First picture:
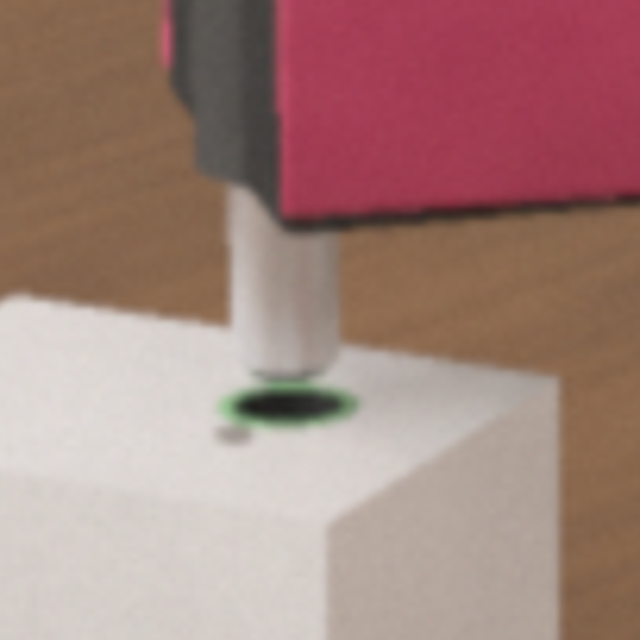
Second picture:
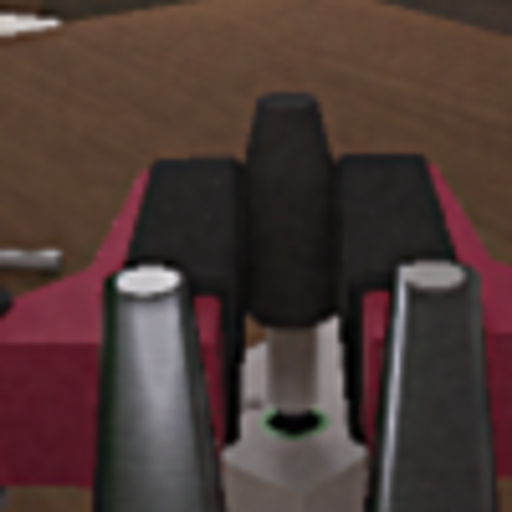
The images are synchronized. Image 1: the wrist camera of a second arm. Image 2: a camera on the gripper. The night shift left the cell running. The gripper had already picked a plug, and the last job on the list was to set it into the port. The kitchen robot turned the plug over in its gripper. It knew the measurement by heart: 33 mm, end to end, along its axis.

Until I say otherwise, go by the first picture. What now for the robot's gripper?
It's lined up and straight, so push it straight in.
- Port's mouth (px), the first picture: [288, 406]
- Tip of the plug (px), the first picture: [287, 371]
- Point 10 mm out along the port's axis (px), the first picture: [284, 217]
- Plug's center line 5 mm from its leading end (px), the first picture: [285, 277]
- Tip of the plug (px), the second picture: [293, 405]
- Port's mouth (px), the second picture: [294, 421]
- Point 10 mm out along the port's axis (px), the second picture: [292, 336]
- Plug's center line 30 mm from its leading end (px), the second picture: [287, 131]
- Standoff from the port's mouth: 1.9 mm
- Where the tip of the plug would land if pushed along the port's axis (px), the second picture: [293, 421]
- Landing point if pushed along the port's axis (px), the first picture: [287, 406]
